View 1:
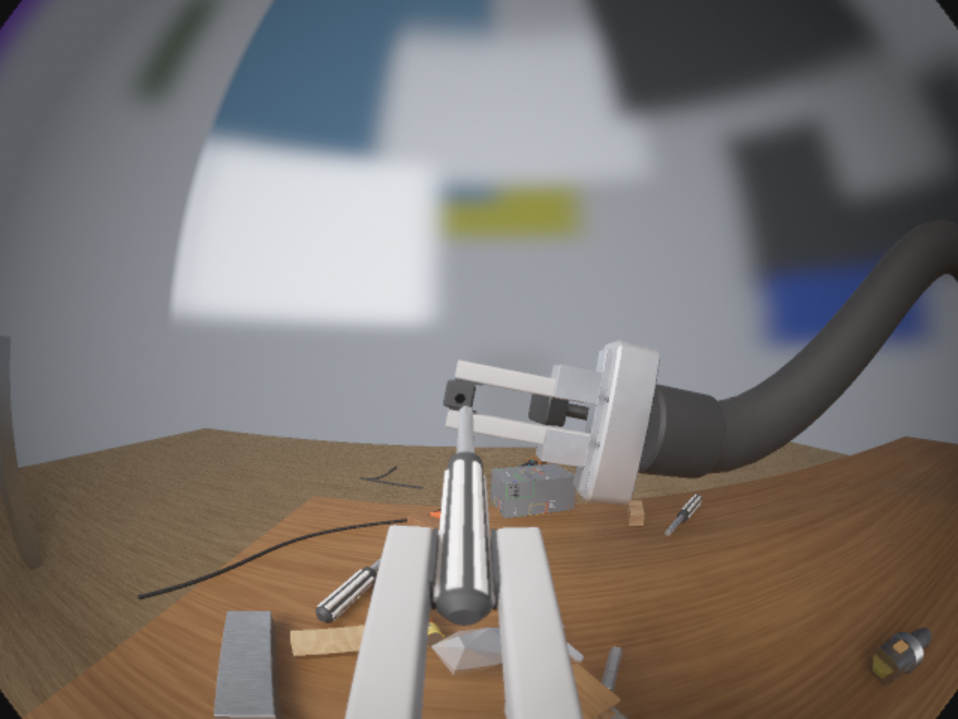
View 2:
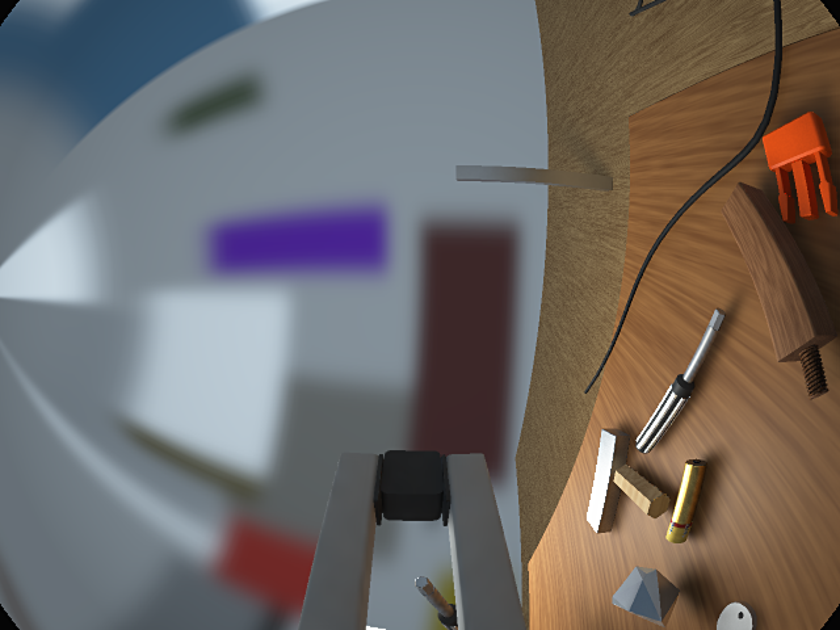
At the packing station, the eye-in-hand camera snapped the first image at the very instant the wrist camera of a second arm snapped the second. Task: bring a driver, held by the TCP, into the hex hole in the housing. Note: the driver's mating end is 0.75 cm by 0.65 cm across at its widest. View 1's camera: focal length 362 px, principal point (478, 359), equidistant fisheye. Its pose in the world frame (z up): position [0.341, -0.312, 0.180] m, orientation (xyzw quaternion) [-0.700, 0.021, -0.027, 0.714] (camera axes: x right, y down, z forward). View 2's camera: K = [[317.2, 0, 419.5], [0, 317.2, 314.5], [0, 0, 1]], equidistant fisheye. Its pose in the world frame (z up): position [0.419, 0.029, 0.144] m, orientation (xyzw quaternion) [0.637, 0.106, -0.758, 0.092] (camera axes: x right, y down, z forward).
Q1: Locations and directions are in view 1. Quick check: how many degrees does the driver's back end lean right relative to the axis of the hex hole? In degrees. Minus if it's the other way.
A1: -2.2
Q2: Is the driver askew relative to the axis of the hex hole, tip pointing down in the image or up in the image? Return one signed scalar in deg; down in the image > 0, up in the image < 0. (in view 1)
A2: -19.6
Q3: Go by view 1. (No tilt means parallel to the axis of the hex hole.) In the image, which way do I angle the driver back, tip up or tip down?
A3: Tip down
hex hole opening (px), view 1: (460, 399)
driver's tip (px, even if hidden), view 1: (466, 411)
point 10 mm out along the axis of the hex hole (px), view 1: (460, 400)
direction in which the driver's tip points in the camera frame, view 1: [-0.02, -0.30, 0.95]
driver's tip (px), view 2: (421, 581)
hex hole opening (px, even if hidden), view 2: (418, 503)
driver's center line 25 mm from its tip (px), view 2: (436, 599)
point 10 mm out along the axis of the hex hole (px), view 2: (417, 519)
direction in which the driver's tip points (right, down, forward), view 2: [-0.32, -0.91, -0.24]
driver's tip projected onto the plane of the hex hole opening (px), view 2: (424, 509)
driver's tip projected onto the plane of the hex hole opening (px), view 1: (463, 402)
